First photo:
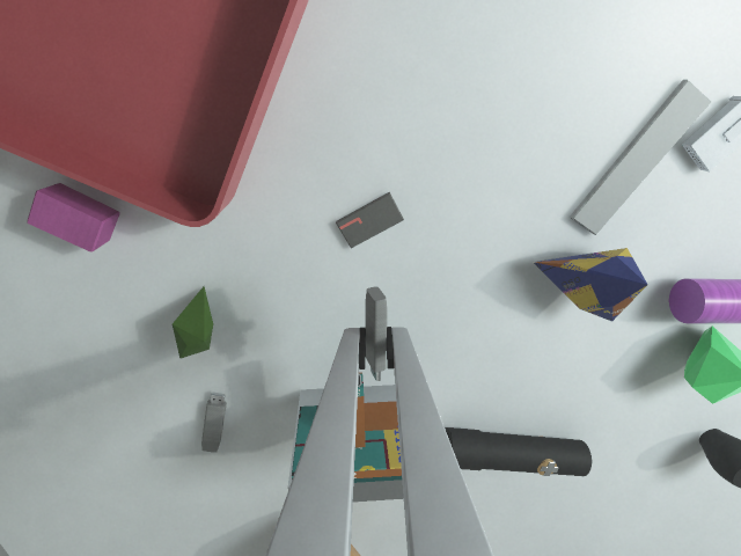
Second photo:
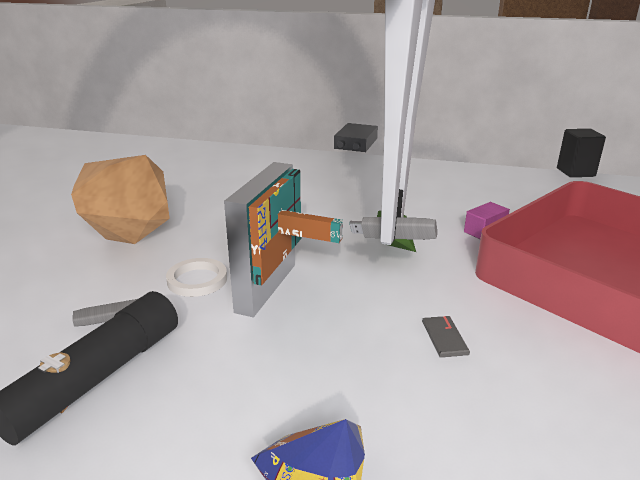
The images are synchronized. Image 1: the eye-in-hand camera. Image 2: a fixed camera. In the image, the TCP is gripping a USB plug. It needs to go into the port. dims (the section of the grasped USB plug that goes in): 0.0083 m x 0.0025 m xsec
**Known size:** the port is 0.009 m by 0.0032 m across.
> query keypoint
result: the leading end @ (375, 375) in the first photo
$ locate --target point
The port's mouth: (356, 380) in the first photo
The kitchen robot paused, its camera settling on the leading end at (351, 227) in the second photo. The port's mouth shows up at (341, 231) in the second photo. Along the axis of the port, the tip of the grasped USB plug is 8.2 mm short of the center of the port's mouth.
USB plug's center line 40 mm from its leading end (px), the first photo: (376, 302)
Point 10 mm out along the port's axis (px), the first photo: (356, 362)
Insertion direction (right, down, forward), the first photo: [0.02, 0.91, 0.42]
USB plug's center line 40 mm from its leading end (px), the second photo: (427, 228)
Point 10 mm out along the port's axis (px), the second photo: (358, 234)
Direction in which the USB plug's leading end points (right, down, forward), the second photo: [-0.93, -0.03, 0.37]
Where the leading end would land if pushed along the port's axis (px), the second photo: (336, 224)
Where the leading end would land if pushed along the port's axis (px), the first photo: (375, 389)

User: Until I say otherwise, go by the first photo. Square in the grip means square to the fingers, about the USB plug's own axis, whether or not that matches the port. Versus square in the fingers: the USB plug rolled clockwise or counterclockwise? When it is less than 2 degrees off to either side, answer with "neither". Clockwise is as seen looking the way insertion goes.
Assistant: Counterclockwise

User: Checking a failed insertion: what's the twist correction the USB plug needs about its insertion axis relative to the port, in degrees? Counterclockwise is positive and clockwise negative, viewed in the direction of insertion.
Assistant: -18°

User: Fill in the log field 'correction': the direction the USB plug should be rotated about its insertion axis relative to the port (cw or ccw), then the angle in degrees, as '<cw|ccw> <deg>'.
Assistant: cw 18

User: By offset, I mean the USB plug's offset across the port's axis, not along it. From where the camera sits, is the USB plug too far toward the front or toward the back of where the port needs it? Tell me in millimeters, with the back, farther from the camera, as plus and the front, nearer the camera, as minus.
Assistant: -8 mm

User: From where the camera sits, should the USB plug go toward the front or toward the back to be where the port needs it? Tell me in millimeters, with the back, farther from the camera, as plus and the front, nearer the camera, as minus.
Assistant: +8 mm

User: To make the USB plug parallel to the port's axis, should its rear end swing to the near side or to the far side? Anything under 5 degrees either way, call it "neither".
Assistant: Far side

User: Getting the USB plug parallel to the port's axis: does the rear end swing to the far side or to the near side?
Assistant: Far side

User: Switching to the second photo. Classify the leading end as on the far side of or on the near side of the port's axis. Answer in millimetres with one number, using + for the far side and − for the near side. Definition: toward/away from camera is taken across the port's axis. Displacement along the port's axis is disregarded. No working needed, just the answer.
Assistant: -11

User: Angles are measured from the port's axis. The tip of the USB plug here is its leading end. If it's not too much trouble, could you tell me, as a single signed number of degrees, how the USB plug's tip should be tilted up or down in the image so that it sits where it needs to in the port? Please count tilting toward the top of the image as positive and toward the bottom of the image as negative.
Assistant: +7°

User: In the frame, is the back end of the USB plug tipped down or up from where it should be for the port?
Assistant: up
